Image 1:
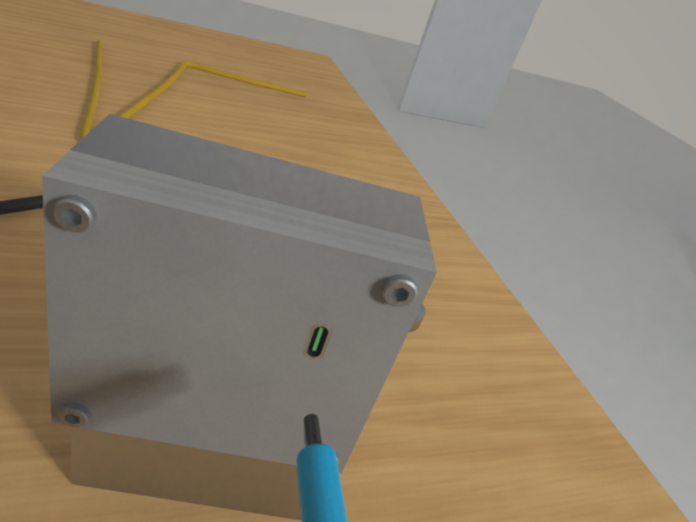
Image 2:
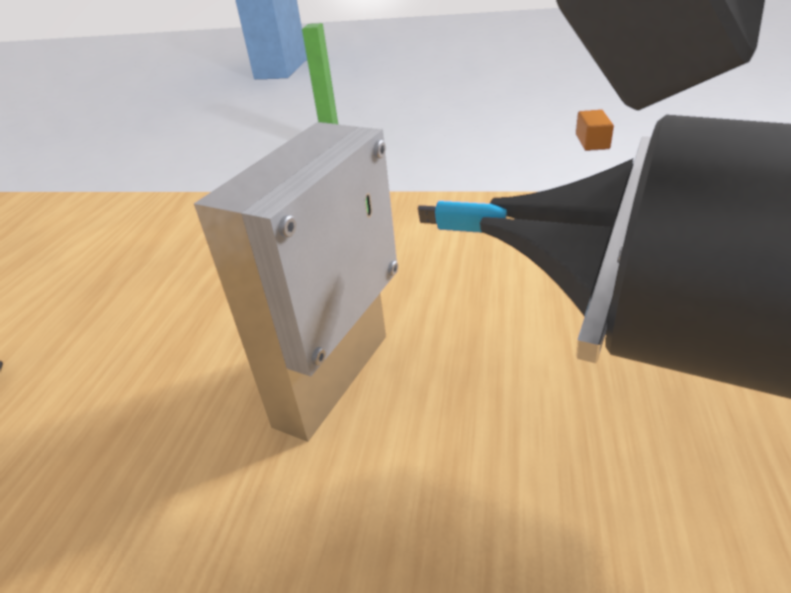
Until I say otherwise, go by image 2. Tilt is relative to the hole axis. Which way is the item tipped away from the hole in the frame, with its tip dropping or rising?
dropping
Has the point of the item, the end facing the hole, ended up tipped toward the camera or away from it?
Toward the camera
